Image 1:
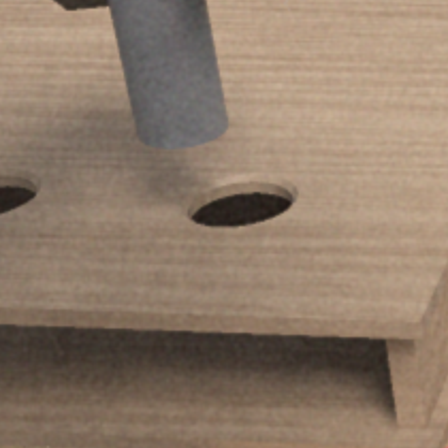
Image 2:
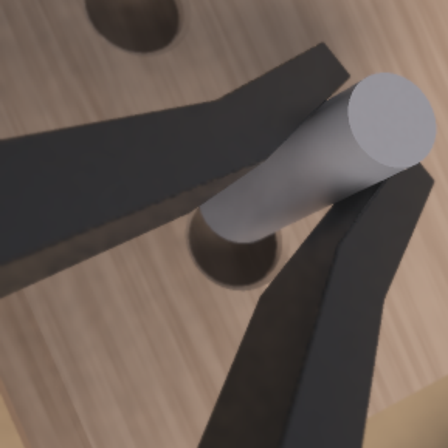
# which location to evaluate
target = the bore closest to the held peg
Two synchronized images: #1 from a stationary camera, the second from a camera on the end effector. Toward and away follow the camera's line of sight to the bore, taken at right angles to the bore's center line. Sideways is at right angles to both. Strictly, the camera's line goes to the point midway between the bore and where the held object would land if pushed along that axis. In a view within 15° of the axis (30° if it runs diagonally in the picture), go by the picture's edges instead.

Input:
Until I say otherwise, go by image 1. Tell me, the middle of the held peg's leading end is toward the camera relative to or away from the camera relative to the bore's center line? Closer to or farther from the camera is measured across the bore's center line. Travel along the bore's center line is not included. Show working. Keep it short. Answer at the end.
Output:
Image 1: tip at (183, 129), bore at (239, 200)
Image 2: tip at (240, 200), bore at (239, 237)
Let g be the gap along the axis, d the offset away from image 1's camera, and s the offset to the right in image 1
s ≈ -4.5 mm
In image 1 it looks 8.4 mm out along the axis: 0.9 g + 0.43 d + 0.01 s = 8.4
In image 2 it looks 2.1 mm out along the axis: 0.48 g + 0.84 d + 0.26 s = 2.1
Solving: g = 10.3 mm, d = -2.0 mm
Answer: Toward
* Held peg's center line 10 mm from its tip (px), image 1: (165, 40)
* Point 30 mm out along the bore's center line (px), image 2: (368, 171)
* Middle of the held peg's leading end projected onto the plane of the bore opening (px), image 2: (201, 222)
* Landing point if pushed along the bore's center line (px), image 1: (201, 214)
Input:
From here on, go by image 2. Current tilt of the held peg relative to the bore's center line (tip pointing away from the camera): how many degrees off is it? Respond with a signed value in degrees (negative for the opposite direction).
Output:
0
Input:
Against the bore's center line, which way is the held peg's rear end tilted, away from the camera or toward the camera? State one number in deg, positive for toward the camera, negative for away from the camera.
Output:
0
